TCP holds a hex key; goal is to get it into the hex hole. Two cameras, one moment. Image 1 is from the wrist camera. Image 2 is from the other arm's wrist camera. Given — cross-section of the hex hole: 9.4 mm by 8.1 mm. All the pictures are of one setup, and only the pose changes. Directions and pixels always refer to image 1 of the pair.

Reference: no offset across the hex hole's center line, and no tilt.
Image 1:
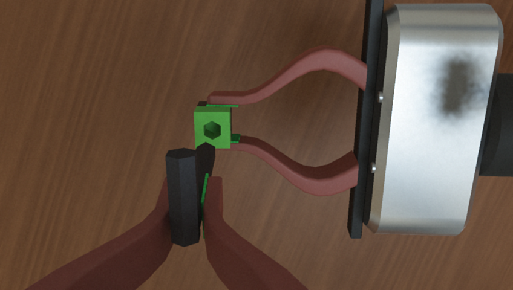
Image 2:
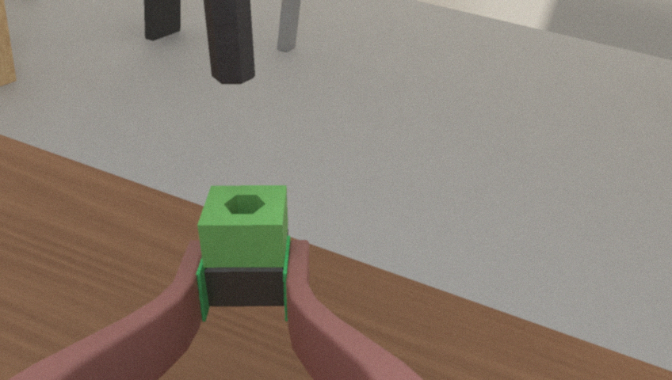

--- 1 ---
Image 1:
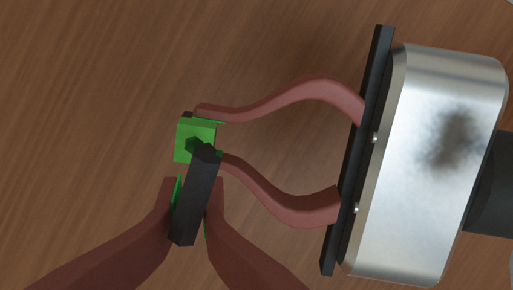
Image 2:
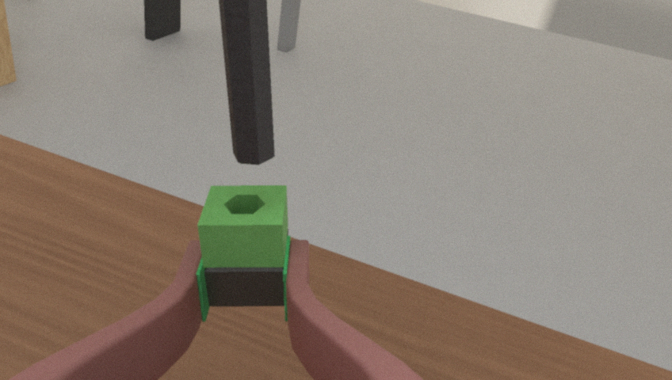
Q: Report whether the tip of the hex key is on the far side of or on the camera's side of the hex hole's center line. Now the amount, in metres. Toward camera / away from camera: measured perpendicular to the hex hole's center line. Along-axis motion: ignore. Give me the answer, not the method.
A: 0.0049 m to the camera's side
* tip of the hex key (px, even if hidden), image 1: (206, 151)
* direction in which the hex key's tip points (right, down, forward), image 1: [-0.01, -0.32, 0.95]

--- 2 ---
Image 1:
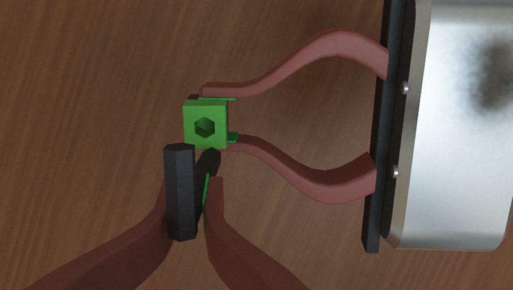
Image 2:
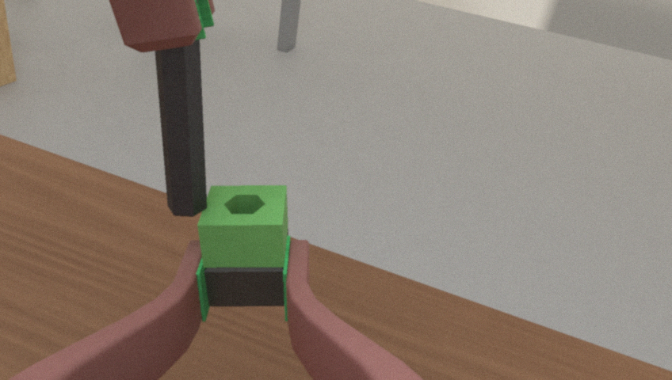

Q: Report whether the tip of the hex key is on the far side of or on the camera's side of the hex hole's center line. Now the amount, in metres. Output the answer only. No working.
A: 0.0108 m to the far side
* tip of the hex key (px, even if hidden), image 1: (212, 156)
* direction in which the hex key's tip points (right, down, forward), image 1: [0.04, -0.26, 0.96]

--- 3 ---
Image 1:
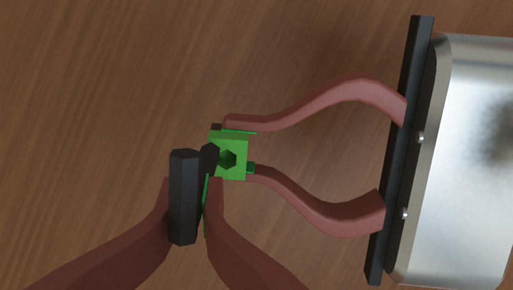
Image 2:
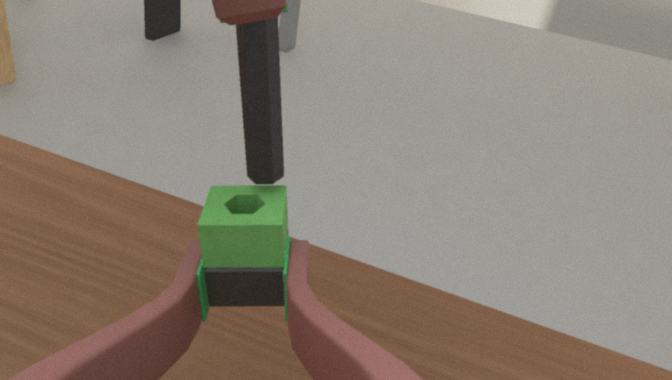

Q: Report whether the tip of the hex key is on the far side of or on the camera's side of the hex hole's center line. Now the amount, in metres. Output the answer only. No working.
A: 0.0034 m to the camera's side
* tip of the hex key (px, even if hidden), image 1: (210, 151)
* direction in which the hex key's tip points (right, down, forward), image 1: [0.03, -0.32, 0.95]
